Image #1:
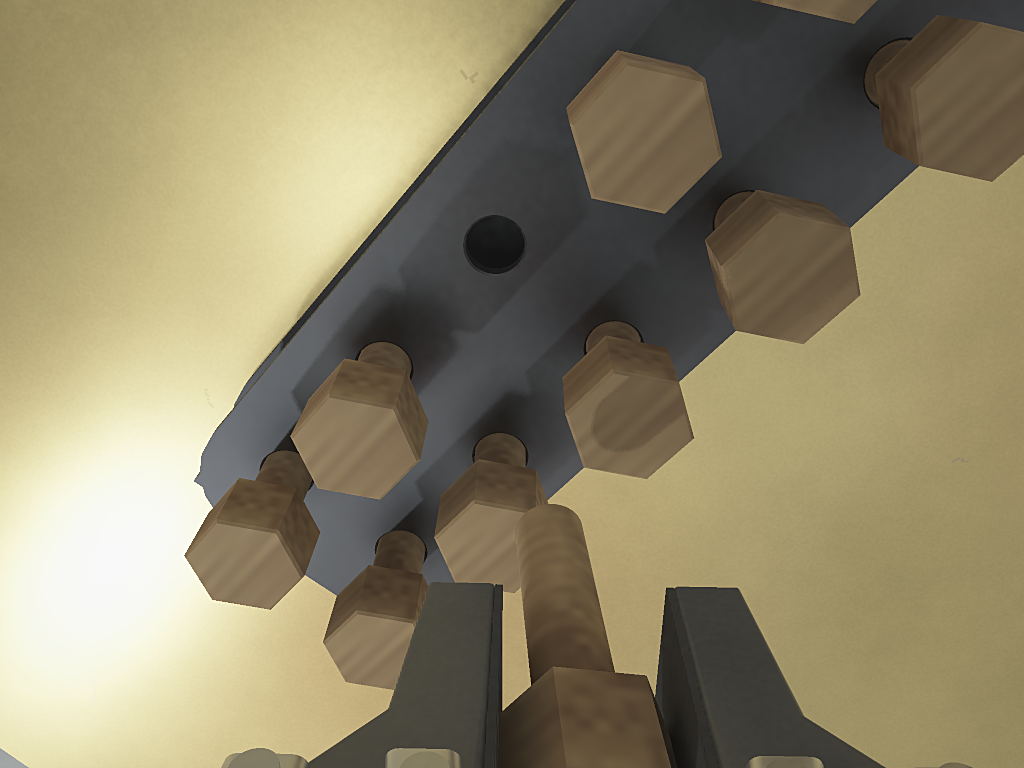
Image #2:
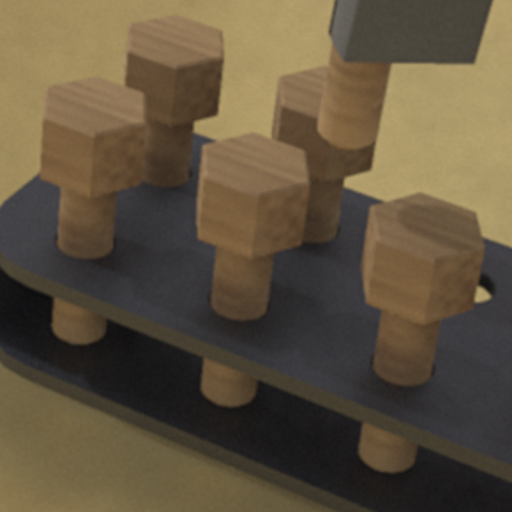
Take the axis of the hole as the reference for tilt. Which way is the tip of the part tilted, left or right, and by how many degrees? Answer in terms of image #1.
Left, 5 degrees
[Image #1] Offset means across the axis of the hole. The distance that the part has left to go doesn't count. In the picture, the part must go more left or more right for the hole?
More left
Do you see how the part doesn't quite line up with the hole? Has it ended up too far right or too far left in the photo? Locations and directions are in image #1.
It's ended up too far right.
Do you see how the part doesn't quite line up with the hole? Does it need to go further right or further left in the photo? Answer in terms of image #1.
It needs to go further left.
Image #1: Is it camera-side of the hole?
No.
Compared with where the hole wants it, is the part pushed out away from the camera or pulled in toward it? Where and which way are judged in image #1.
Pushed out
